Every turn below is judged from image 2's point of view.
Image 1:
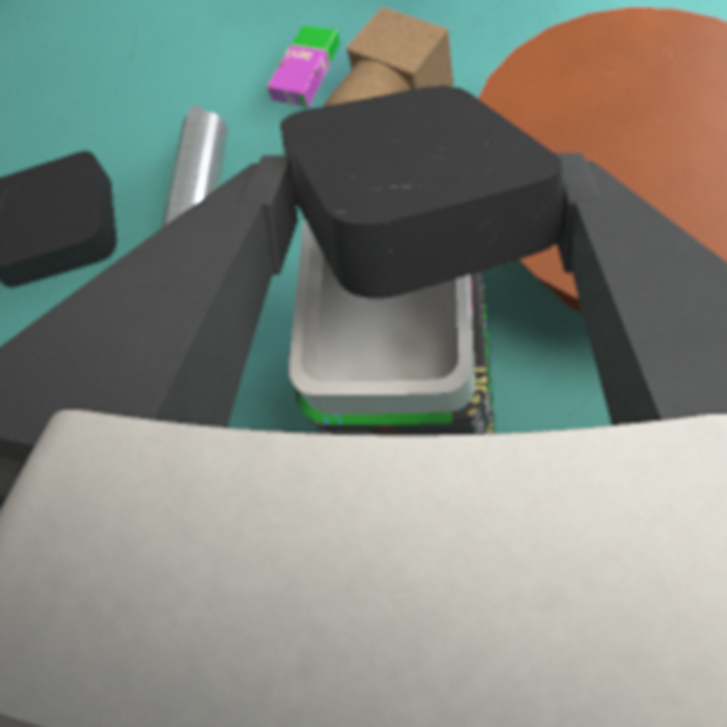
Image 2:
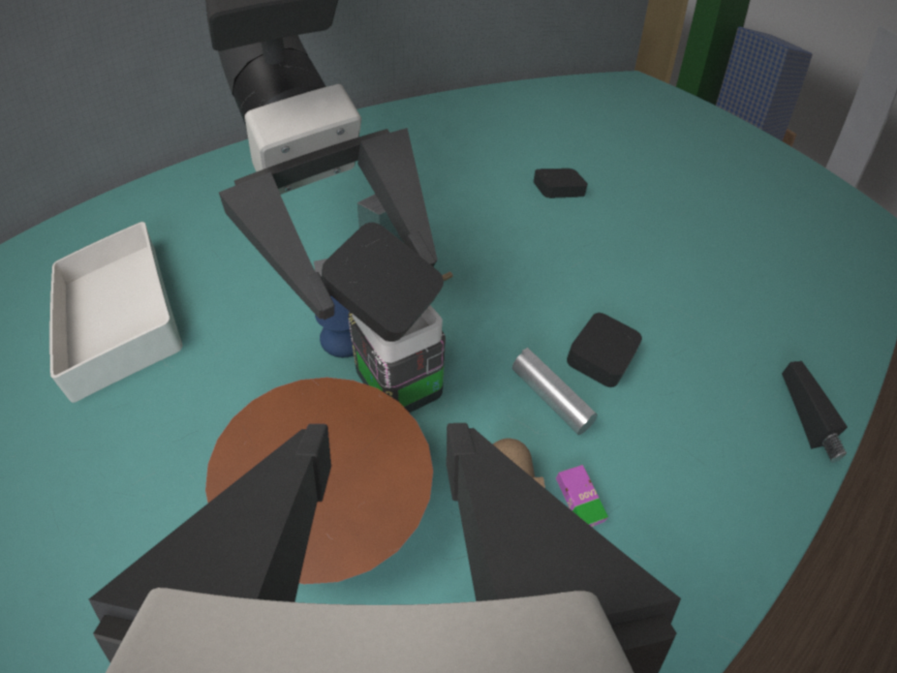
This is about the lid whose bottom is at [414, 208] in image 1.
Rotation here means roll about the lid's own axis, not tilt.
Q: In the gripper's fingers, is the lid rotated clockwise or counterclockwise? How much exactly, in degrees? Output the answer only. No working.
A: Counterclockwise, 23 degrees
